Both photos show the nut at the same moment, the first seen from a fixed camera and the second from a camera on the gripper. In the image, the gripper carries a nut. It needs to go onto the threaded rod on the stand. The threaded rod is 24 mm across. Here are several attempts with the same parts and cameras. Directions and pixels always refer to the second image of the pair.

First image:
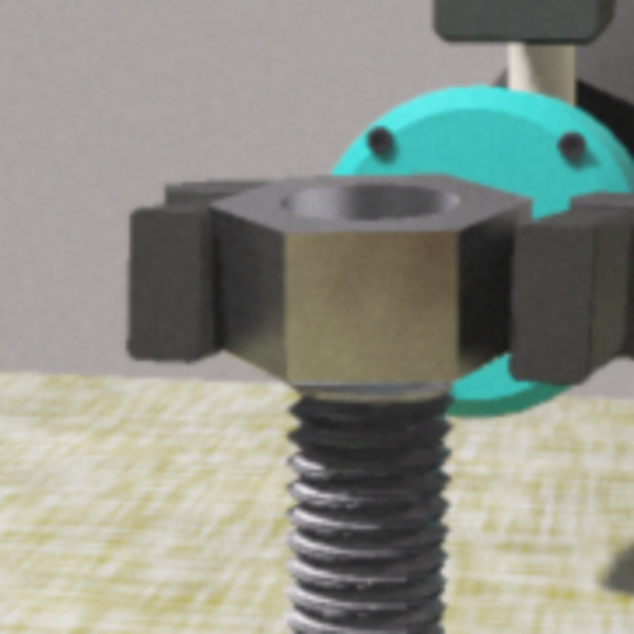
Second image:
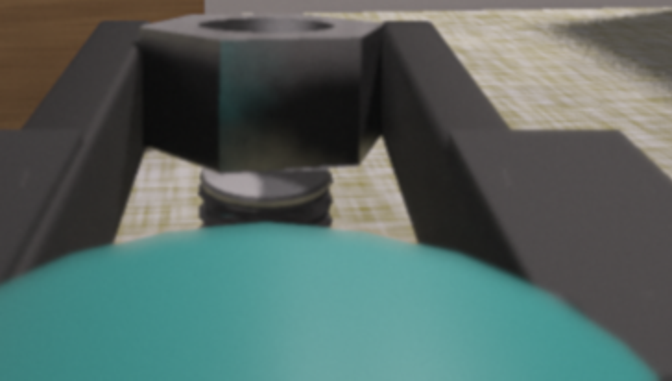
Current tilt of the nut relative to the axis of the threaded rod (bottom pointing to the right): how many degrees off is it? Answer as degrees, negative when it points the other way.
-1
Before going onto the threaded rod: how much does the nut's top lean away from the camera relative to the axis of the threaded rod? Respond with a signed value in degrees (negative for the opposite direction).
6
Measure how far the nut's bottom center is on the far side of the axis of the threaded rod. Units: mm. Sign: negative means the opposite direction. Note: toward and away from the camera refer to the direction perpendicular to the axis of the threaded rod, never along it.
2

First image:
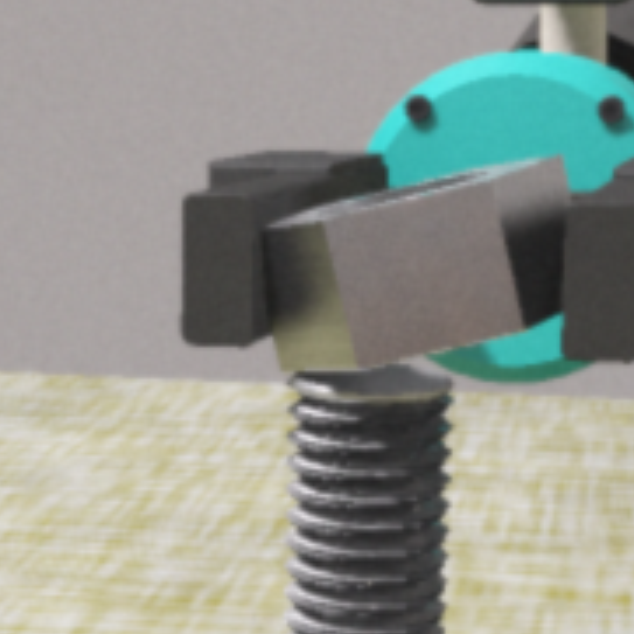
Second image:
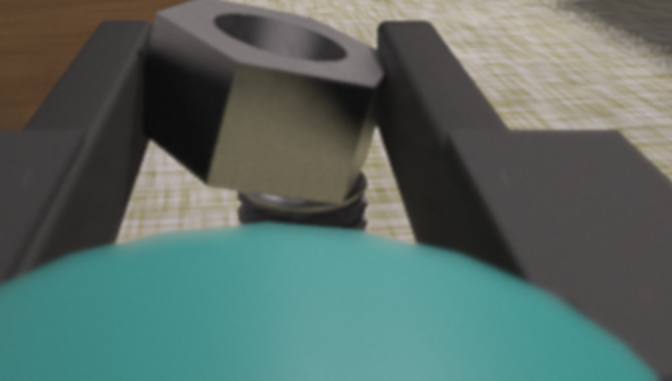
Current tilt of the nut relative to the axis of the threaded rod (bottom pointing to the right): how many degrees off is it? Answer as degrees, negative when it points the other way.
-15
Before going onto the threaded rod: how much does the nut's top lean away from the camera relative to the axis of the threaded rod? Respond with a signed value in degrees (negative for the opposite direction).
0
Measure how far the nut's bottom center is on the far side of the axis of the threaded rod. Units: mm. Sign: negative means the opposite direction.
0

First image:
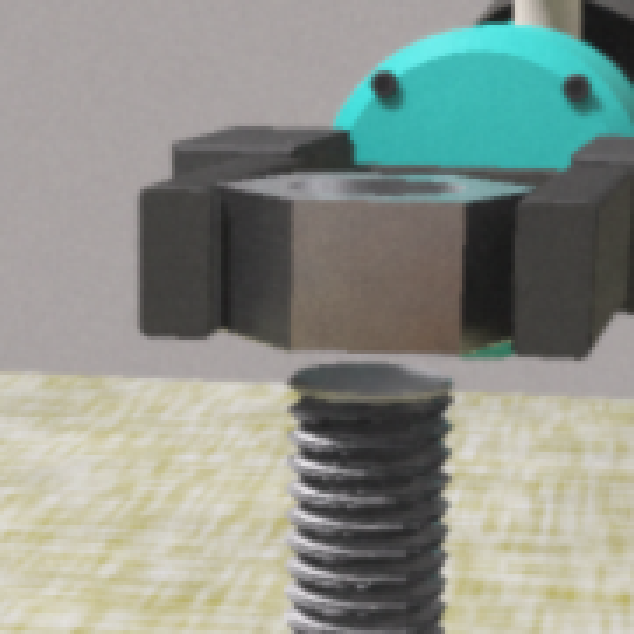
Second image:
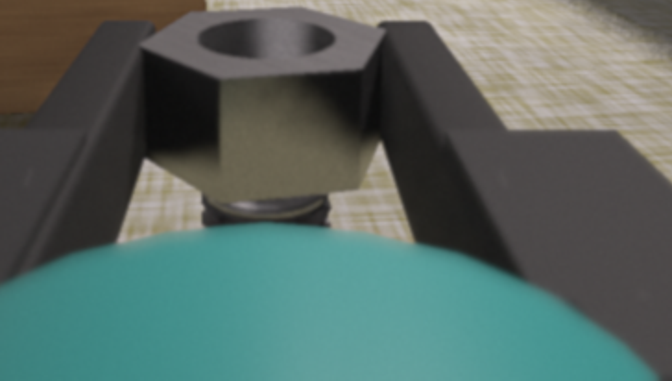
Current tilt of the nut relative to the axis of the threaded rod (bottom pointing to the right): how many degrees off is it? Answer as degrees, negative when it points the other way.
0
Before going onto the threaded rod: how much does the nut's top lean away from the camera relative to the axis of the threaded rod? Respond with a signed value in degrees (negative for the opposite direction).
0
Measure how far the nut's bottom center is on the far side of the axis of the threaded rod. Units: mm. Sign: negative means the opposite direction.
0

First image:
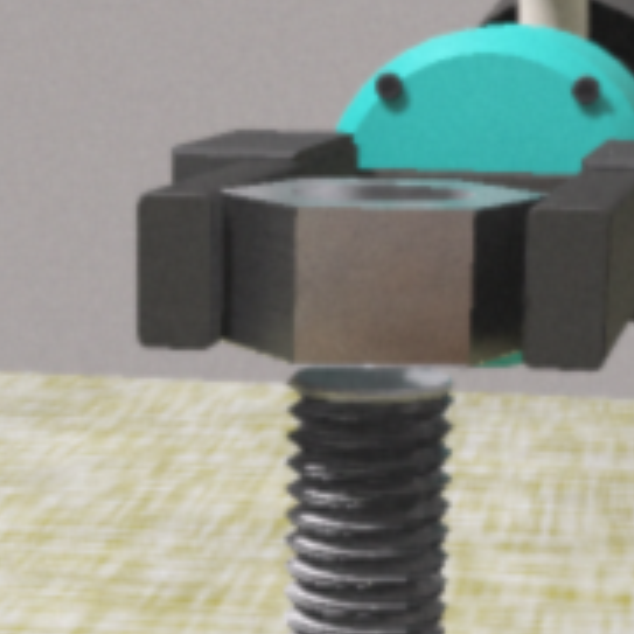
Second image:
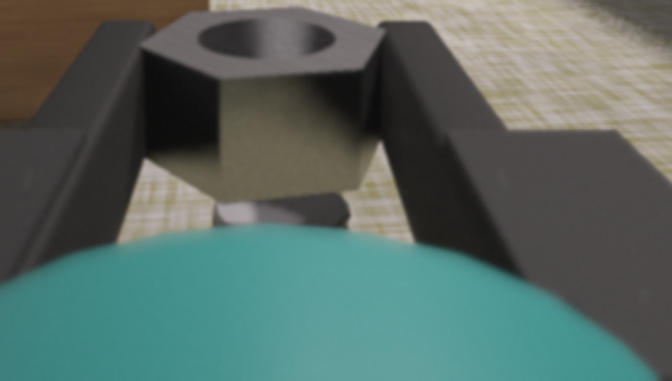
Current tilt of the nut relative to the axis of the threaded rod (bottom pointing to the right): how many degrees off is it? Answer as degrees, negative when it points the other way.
0
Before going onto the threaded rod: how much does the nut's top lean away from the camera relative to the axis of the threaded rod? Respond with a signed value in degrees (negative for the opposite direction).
0
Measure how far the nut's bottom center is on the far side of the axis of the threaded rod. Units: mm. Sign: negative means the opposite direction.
9

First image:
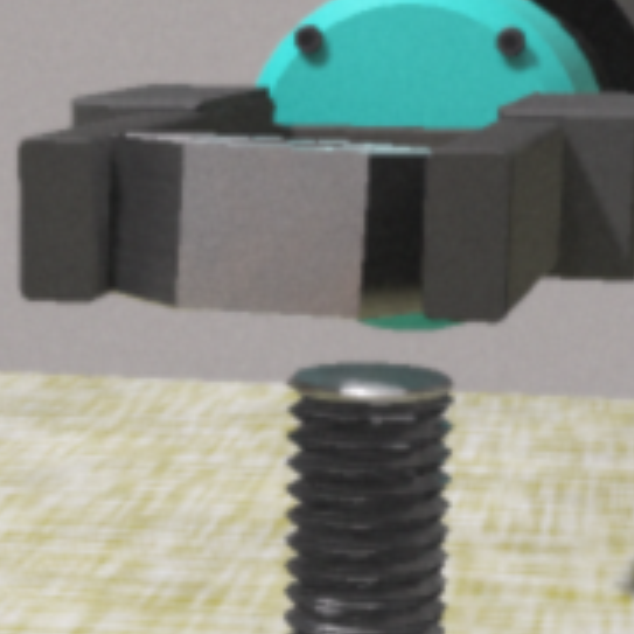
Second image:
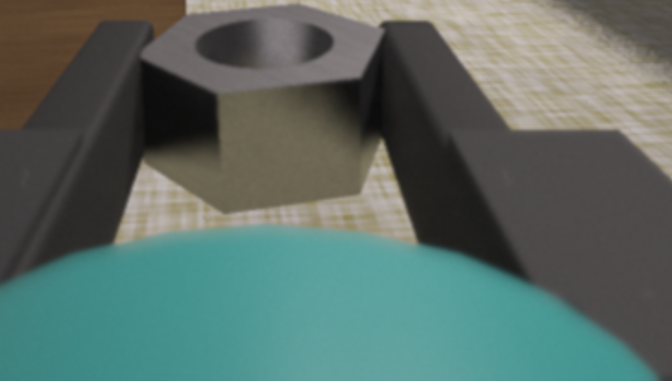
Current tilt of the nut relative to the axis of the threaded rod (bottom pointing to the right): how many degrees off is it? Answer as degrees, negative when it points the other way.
2
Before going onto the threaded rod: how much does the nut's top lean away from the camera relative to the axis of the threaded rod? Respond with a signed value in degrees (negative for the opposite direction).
-3
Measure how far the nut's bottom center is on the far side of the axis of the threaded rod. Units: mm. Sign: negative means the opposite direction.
24
